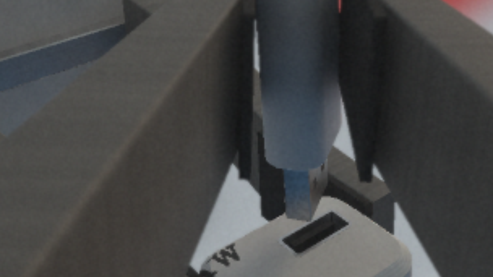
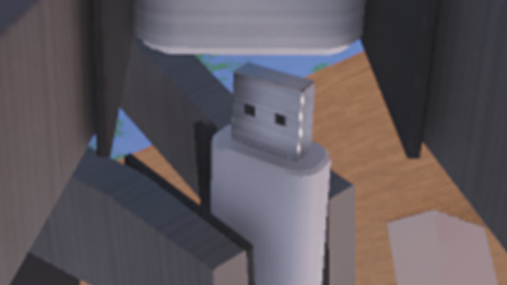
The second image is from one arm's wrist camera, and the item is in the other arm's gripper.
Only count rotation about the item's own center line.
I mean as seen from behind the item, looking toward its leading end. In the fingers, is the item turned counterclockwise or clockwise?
Clockwise

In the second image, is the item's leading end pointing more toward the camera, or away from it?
Toward

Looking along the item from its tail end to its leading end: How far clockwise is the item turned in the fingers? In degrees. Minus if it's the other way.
19
